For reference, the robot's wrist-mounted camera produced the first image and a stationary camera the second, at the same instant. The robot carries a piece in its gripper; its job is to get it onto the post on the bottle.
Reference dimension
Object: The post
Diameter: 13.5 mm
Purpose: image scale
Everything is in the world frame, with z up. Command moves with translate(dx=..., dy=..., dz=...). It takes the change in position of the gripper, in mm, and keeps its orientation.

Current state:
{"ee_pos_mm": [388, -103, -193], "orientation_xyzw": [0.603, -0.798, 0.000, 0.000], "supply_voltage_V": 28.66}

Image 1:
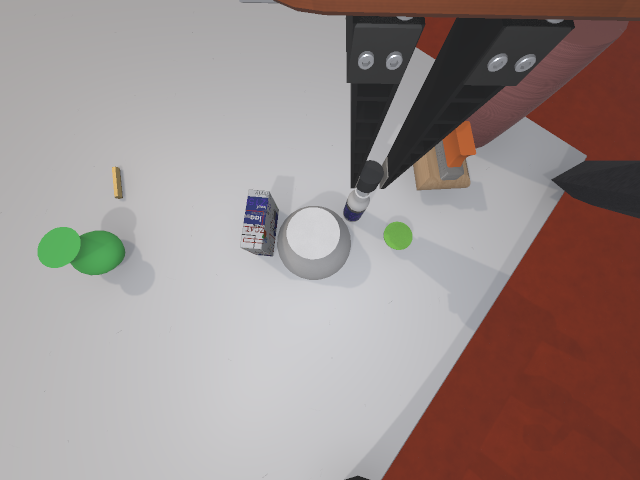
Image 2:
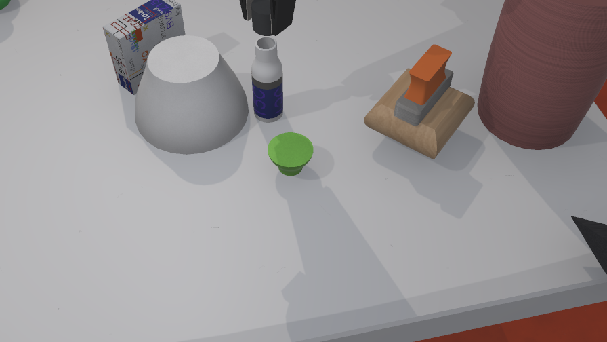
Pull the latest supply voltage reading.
28.66 V
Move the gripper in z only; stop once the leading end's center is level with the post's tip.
translate(dx=0, dy=0, dz=-11)
